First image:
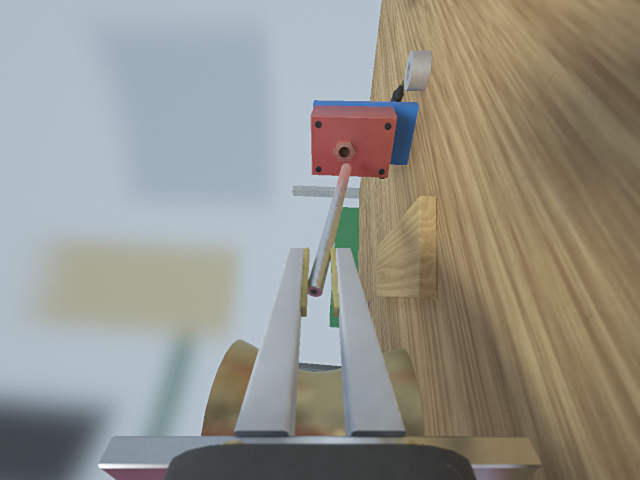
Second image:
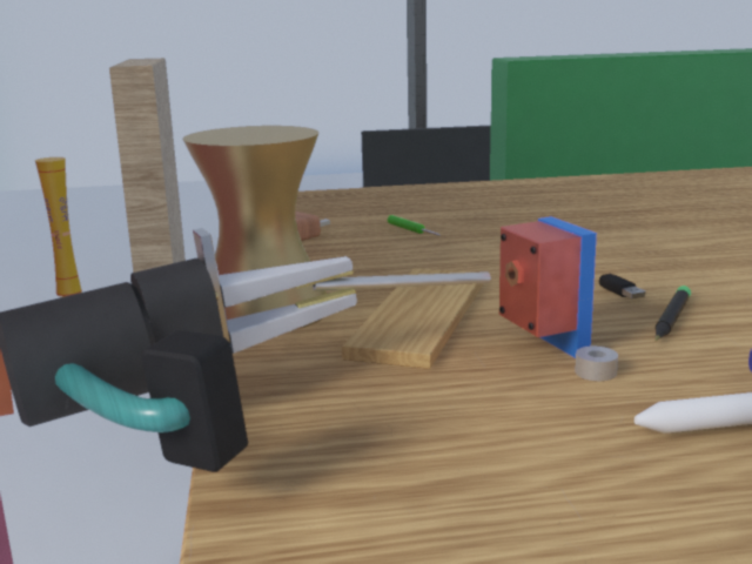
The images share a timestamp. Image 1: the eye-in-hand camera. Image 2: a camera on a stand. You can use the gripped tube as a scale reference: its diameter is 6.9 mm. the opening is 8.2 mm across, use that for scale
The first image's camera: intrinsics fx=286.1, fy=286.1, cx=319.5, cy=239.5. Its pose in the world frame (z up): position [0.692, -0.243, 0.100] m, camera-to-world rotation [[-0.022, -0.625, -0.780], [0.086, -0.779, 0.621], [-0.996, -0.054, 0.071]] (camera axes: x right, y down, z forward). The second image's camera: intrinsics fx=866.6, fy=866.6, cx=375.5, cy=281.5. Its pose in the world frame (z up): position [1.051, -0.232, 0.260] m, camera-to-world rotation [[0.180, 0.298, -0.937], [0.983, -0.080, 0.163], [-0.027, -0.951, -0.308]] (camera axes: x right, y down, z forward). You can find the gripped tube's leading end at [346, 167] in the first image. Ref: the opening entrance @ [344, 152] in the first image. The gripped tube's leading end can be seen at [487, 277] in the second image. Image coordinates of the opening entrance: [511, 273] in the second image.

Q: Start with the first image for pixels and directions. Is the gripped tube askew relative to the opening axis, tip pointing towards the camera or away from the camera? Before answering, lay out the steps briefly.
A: If it were straight, the gripped tube would be seen about 24° from end-on
It's seen about 27° from end-on
Its back end leans 27 - 24 = 3° away from the camera, so its tip points towards the camera
So: towards
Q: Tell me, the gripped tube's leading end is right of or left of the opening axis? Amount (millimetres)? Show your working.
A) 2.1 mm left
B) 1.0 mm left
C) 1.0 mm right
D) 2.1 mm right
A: Tip at [346, 167], opening at [344, 152]
Gap along the axis ≈ 13.4 mm
Pushed straight in, it lands at [346, 160]
Its miss has a component of 2.9 px right
Scale that way ≈ 1.39 px/mm
Offset = 2.9 / 1.39 = 2.1 mm
So: D
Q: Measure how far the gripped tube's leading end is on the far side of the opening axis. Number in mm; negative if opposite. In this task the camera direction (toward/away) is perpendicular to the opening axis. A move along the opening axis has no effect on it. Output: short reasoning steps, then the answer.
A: The first image: tip at [346, 167], opening at [344, 152]
The second image: tip at [487, 277], opening at [511, 273]
Let g be the gap along the axis, d the offset away from the first image's camera, and s the offset to the right in the first image
s ≈ 2.1 mm
In the first image it looks 10.3 mm out along the axis: 0.36 g + 0.93 d - 0.01 s = 10.3
In the second image it looks 14.7 mm out along the axis: 0.86 g + 0.48 d + 0.17 s = 14.7
Solving: g = 13.4 mm, d = 5.9 mm
So: 5.9
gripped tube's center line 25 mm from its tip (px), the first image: [341, 186]
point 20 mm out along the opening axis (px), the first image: [343, 163]
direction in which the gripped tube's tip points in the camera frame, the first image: [0.19, -0.64, 0.74]
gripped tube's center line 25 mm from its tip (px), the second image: [450, 279]
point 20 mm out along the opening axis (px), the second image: [483, 278]
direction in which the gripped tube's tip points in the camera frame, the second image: [0.93, -0.04, 0.36]
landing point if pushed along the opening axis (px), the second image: [506, 274]
